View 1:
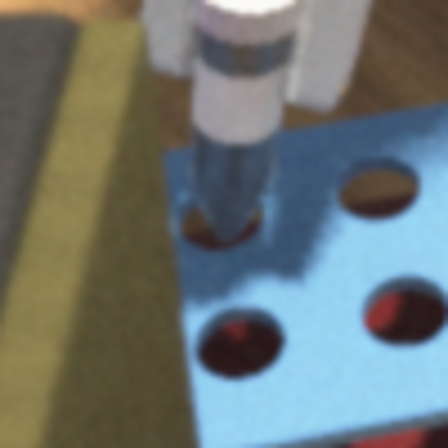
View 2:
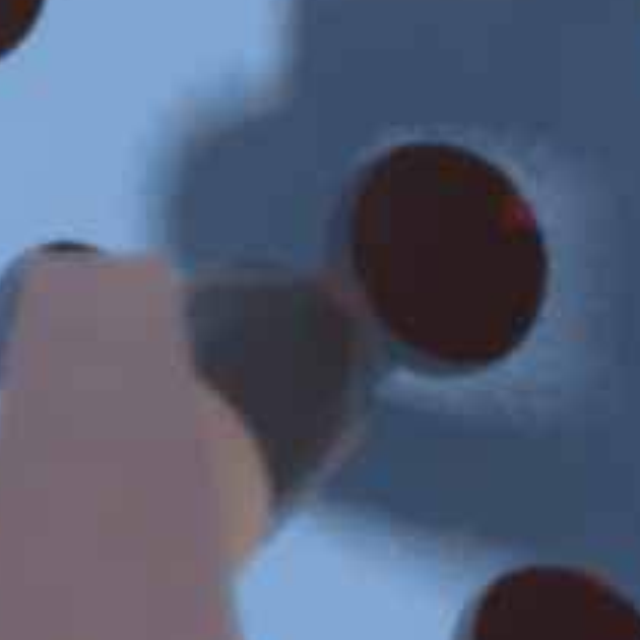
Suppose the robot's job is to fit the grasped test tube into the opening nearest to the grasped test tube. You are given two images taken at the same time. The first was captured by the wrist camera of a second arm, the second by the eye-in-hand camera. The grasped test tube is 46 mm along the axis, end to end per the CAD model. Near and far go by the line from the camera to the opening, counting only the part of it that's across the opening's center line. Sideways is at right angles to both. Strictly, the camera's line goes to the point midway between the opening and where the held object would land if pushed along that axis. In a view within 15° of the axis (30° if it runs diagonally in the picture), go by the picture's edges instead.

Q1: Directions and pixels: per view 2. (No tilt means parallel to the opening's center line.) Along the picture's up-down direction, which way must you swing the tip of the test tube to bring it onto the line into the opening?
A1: Downward
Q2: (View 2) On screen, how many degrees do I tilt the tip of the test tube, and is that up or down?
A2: 8.9°, down
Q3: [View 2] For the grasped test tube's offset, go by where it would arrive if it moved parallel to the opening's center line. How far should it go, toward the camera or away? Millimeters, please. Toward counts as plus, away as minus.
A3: +5 mm
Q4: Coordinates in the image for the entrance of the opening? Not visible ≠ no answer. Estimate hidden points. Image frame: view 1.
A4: (220, 216)
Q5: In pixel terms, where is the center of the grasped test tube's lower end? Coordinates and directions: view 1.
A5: (226, 233)
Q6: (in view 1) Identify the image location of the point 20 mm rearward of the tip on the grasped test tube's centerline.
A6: (235, 125)
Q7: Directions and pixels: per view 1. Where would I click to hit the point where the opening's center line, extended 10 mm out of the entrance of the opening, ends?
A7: (213, 166)
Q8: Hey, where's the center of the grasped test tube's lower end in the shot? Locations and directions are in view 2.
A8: (341, 296)
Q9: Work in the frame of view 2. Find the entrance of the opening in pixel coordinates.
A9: (434, 260)
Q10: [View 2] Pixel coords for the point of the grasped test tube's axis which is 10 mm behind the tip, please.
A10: (261, 372)
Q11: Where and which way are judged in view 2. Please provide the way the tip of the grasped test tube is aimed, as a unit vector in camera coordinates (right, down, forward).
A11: [0.46, -0.37, 0.81]
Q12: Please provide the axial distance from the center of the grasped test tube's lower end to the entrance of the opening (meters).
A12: 0.002
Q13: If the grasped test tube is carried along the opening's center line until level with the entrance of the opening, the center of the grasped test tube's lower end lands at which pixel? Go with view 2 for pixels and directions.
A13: (355, 289)
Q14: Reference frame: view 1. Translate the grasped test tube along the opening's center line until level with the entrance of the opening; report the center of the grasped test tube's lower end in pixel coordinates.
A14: (227, 241)
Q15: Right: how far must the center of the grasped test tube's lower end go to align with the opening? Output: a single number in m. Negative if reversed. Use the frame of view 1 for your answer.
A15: 0.000
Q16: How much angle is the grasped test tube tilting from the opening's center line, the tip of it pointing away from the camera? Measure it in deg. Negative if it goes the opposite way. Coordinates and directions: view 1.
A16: -1.0
